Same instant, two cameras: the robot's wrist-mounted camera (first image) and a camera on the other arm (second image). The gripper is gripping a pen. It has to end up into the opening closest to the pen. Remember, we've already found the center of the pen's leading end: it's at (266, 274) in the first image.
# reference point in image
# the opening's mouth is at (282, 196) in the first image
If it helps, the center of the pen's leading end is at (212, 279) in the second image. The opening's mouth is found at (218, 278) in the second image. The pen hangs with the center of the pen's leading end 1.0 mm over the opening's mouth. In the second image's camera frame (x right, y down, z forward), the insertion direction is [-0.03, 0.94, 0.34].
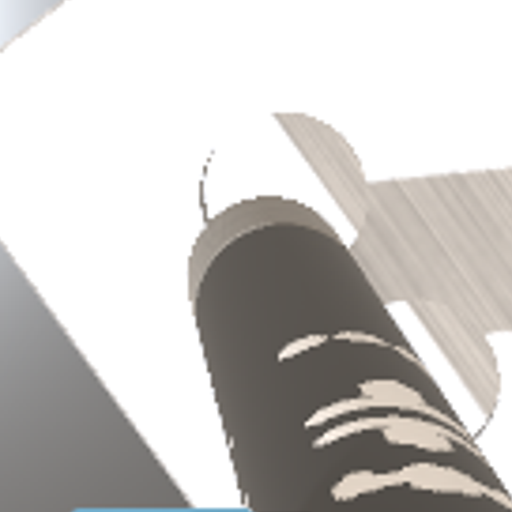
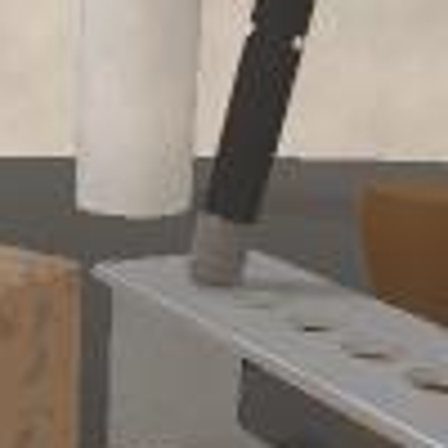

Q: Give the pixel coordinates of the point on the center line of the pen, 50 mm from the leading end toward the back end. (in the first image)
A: (347, 456)

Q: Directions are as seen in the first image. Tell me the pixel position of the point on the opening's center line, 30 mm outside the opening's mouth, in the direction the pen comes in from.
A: (221, 272)

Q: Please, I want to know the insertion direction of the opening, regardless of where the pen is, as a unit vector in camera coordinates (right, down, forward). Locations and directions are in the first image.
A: [0.20, -0.27, 0.94]

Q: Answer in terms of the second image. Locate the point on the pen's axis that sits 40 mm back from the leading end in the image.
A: (265, 76)

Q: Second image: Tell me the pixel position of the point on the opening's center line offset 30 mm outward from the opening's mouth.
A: (226, 126)

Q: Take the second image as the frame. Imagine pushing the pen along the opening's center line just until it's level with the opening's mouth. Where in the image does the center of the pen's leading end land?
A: (212, 284)

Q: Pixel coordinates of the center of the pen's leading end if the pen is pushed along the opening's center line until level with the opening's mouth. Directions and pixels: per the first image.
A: (268, 271)

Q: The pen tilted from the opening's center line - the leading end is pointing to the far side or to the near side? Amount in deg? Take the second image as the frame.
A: Far side, 1 degree

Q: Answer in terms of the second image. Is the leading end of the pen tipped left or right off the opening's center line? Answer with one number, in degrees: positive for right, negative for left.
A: -11

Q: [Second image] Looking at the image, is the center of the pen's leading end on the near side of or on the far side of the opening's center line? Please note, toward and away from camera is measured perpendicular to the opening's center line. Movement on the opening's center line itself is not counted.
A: Near side
